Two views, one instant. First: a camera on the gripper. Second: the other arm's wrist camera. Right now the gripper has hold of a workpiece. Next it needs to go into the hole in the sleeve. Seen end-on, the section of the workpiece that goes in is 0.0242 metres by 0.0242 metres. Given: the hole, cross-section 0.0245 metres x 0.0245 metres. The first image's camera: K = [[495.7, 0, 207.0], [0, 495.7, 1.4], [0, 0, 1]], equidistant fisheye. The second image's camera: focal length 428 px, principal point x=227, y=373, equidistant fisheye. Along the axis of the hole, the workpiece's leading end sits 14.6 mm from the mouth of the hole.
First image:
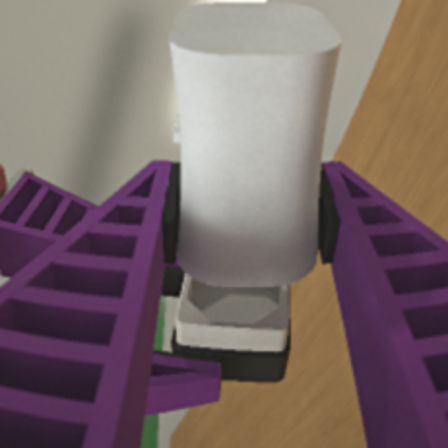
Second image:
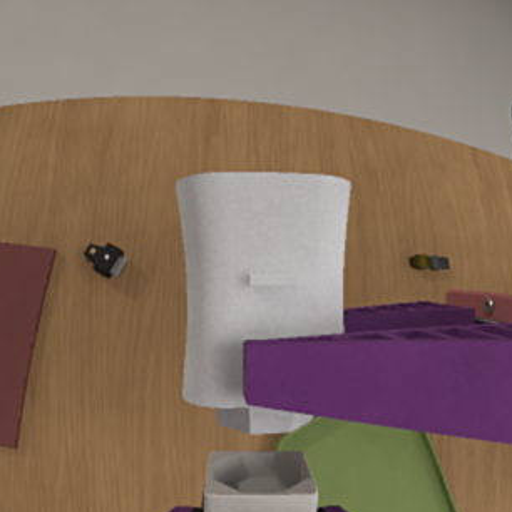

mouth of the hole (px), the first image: x=235, y=289
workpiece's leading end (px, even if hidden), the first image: x=245, y=252
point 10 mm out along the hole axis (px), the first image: x=237, y=263
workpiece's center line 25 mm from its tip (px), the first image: x=248, y=168
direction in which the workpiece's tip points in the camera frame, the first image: [0.00, 0.98, 0.21]
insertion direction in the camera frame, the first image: [-0.01, 0.97, 0.23]
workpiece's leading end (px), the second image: x=263, y=417
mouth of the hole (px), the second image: x=259, y=470
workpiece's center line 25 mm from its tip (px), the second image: x=263, y=321
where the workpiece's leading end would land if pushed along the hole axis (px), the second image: x=261, y=467
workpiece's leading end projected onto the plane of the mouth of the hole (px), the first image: x=242, y=291

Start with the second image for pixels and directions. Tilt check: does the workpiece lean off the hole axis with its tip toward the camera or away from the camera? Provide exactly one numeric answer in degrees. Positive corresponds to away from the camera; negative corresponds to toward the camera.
1

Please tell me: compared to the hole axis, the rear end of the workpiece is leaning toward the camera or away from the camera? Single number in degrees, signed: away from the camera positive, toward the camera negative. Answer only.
-1

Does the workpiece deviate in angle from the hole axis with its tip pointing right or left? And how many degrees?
1° right

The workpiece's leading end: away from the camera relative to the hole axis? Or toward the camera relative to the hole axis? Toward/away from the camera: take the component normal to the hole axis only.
away

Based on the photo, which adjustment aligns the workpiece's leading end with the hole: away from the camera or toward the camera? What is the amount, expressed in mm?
1.8 mm toward

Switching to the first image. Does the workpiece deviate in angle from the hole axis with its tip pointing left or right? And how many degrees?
1° right

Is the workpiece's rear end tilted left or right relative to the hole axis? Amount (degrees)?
1° left

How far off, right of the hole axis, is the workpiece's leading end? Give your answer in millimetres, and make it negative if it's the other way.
1.8
